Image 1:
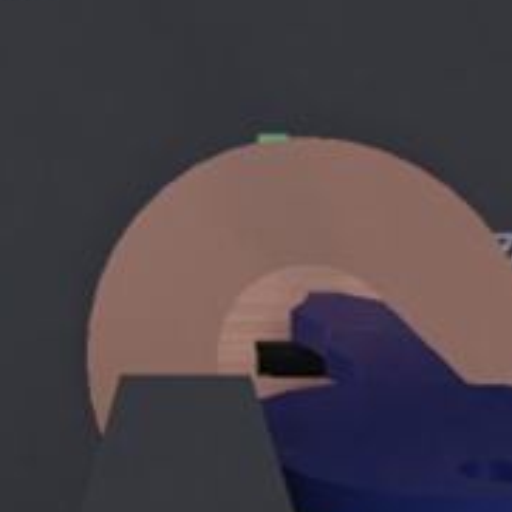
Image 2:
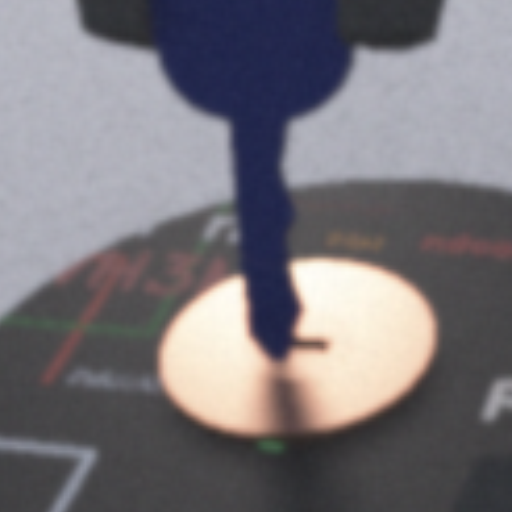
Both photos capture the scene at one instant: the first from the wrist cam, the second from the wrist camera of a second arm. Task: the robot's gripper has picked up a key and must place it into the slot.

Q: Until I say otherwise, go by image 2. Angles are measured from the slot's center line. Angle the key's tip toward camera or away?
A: away
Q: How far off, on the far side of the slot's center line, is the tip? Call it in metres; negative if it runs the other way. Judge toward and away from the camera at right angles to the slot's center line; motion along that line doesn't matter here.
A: -0.0030
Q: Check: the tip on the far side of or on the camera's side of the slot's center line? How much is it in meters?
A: 0.0030 m to the camera's side
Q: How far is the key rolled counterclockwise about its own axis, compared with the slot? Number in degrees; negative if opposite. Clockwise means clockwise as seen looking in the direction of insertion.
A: 0
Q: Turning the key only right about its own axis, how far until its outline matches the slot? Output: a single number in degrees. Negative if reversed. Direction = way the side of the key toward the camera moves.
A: 0
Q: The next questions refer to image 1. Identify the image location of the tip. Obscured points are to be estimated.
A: (322, 306)
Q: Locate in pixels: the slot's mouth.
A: (311, 358)
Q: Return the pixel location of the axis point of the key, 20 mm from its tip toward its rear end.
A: (384, 374)
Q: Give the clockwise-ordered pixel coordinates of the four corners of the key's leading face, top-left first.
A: (307, 291), (338, 291), (338, 320), (307, 320)
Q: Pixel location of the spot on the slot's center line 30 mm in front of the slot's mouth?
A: (374, 308)
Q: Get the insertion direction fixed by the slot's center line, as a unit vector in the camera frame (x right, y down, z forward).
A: [0.06, 0.23, 0.97]
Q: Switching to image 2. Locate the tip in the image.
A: (280, 358)
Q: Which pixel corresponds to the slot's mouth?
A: (297, 343)
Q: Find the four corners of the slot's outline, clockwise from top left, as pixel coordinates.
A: (269, 333), (333, 339), (326, 353), (261, 347)
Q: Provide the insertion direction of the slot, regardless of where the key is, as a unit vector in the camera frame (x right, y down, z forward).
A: [0.08, 0.84, 0.54]
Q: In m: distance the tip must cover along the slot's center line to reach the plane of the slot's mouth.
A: 0.0005 m
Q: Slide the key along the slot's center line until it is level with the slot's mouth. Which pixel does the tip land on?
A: (281, 362)
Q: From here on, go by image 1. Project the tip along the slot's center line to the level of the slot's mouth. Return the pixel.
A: (321, 307)
